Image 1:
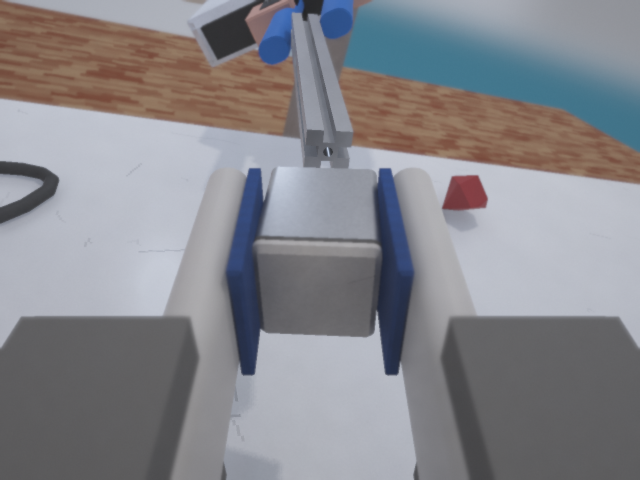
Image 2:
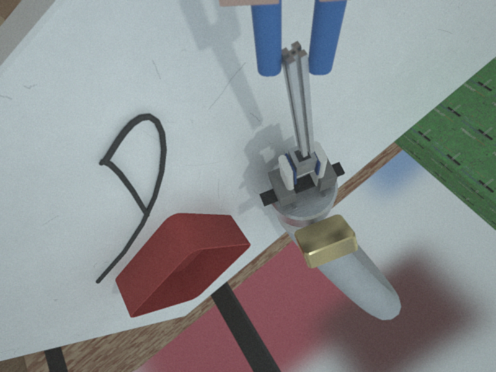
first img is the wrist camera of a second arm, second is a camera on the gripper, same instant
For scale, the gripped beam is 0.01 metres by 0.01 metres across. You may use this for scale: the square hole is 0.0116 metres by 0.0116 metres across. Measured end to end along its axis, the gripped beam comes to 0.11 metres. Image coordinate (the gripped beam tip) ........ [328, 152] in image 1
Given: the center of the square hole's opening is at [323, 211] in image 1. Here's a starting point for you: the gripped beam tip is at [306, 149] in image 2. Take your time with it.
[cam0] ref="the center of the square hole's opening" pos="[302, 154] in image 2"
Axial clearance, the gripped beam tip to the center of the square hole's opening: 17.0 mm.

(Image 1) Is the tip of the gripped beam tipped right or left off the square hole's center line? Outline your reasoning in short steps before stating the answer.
Tip at [328, 152]
50 mm back along its center line: [313, 76]
If it were straight, that would be at [335, 72]
The difference has a component of 21.3 px left
At about 3.35 px/mm, that's 21.3 / 3.35 = 6.4 mm
Its back end leans asin(6.4 / 50) = 7° that way, so its tip points right
So: Right

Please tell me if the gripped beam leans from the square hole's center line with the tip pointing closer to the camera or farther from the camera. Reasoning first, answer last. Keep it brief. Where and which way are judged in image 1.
Tip at [328, 152]
50 mm back along its center line: [313, 76]
If it were straight, that would be at [335, 72]
The difference has a component of 6.1 px farther from the camera
At about 3.32 px/mm, that's 6.1 / 3.32 = 1.8 mm
Its back end leans asin(1.8 / 50) = 2° that way, so its tip points closer to the camera
So: Closer

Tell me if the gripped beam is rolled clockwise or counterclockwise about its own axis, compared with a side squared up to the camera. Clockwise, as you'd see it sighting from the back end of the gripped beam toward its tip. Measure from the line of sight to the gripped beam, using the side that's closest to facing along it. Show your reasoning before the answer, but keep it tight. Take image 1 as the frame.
Across its tip, its midline runs from [305, 150] to [350, 153]
Square to the camera, that would run from [305, 156] to [350, 147]
So it's rolled about 16° counterclockwise
So: Counterclockwise

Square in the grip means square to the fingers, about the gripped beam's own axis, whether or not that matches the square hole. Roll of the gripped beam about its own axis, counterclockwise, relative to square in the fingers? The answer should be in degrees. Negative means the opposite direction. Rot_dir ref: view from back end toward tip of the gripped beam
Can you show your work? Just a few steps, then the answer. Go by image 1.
Across its tip, its midline runs from [305, 150] to [350, 153]
Square in the fingers, that would run from [307, 160] to [349, 143]
So it's rolled about 28° counterclockwise
So: 28

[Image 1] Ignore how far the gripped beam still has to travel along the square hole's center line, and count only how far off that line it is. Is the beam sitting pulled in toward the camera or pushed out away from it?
Pulled in toward the camera, 4.1 mm.

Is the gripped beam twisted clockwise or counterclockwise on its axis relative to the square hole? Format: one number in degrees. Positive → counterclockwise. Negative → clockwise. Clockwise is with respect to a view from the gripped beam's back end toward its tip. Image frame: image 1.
5

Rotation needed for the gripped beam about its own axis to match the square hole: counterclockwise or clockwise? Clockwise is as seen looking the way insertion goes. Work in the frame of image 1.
Clockwise
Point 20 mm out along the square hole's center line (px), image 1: [328, 161]
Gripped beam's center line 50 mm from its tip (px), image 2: [301, 117]
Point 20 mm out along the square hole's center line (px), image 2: [304, 143]
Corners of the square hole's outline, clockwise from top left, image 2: [293, 151], [306, 146], [311, 157], [299, 162]
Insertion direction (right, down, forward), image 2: [0.10, 0.33, 0.94]
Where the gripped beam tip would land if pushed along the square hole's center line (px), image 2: [304, 158]
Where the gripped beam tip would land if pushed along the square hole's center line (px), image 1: [324, 194]

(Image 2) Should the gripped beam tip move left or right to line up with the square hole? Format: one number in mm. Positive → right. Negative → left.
-2.2

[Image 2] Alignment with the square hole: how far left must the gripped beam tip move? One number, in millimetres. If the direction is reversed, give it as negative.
2.2

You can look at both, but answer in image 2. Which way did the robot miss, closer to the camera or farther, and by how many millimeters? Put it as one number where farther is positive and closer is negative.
-3.4 mm

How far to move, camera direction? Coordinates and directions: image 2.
3.4 mm away from the camera.
